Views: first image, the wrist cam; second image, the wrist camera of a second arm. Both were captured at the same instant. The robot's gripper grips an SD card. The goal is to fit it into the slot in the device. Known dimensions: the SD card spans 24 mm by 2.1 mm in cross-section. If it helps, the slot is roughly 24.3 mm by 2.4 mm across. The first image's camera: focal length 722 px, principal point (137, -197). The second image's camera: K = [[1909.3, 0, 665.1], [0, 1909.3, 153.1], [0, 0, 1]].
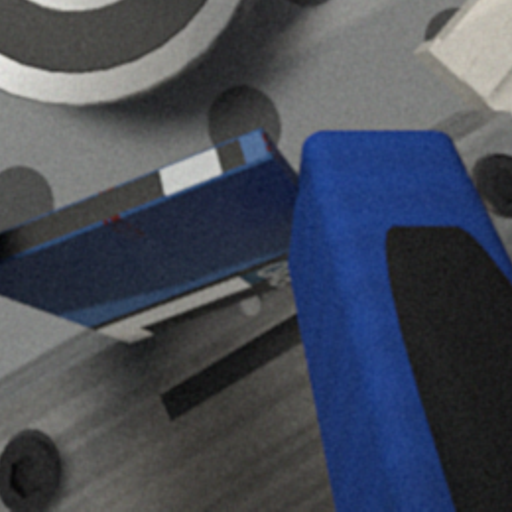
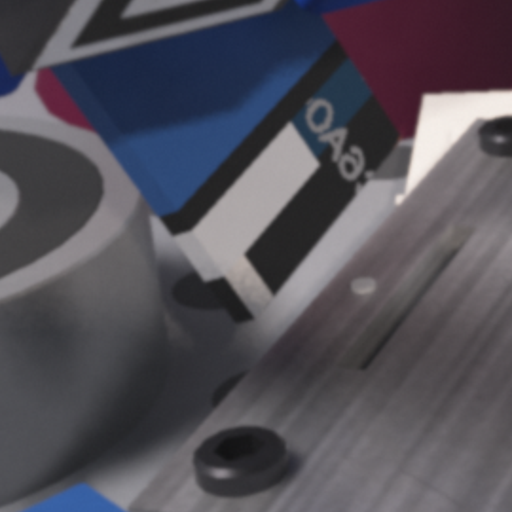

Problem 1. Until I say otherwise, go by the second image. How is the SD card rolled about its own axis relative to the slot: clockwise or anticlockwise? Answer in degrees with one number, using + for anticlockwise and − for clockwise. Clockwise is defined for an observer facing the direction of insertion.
-9
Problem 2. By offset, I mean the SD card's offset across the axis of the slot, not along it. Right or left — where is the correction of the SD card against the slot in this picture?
Right
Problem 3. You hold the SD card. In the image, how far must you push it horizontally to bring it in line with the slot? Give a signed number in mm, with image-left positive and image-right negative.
-6.2 mm
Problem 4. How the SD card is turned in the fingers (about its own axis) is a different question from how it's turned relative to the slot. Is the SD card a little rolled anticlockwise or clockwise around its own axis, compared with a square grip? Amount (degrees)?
Anticlockwise, 13°
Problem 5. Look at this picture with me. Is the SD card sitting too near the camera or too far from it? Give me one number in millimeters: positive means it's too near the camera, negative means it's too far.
-2.4 mm
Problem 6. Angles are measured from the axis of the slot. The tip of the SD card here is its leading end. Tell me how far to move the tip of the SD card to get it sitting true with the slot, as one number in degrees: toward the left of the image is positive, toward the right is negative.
27°
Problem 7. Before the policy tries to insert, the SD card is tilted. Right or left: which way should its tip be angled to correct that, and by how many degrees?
Left, 27 degrees
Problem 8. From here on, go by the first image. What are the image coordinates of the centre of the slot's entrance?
(270, 345)
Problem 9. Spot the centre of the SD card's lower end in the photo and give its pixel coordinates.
(237, 290)
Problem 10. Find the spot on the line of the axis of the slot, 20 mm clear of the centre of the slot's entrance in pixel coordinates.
(295, 421)
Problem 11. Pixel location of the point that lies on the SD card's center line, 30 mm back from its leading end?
(119, 211)
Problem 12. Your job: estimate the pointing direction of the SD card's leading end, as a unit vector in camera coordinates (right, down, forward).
[0.37, 0.64, 0.67]
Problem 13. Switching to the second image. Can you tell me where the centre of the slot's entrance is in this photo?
(410, 292)
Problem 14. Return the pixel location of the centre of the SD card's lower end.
(324, 227)
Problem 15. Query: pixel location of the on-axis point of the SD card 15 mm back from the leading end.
(217, 71)
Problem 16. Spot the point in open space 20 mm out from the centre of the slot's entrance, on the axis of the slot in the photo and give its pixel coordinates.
(389, 55)
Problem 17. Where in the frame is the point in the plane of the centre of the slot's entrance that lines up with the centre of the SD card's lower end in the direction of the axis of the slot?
(331, 286)
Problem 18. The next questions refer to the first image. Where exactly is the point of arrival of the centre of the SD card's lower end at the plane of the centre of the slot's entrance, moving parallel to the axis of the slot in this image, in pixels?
(234, 278)
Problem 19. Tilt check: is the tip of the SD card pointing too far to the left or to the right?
right
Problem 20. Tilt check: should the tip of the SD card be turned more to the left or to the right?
left
